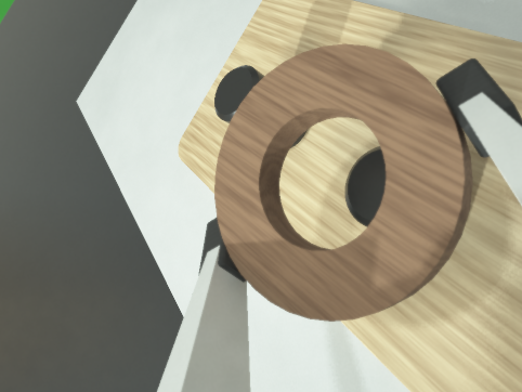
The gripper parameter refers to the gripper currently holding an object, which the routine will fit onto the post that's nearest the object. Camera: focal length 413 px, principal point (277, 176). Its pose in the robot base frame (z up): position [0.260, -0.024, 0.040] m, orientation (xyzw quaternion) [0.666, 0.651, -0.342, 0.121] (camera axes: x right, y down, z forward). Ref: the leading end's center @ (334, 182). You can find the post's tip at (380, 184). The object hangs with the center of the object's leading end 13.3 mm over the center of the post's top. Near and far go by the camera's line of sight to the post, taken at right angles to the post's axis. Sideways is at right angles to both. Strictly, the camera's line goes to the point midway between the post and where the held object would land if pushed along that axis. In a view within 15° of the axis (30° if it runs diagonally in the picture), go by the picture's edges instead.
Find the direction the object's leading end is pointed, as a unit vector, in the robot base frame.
[-0.18, -0.07, -0.98]
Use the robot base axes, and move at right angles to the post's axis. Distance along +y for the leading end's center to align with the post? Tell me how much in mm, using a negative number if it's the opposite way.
6
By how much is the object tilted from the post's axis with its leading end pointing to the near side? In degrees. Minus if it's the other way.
-9
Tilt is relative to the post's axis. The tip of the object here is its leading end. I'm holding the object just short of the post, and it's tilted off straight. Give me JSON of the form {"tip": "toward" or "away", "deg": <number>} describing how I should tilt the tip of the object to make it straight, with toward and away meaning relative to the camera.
{"tip": "toward", "deg": 9}
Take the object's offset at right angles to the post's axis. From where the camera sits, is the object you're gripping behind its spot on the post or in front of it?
Behind
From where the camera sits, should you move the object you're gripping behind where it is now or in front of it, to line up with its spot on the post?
In front
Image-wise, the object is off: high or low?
Low
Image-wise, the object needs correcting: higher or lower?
Higher
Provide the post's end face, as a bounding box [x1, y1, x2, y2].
[347, 148, 418, 221]
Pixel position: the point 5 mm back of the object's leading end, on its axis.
(325, 180)
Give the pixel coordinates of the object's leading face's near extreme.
(453, 251)
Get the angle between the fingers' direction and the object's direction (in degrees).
57°
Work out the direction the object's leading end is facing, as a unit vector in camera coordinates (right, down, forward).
[0.56, 0.11, 0.82]
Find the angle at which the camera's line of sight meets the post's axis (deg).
30°
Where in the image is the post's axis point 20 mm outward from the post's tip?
(343, 160)
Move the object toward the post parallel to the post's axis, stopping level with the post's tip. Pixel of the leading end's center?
(359, 195)
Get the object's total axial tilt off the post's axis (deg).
11°
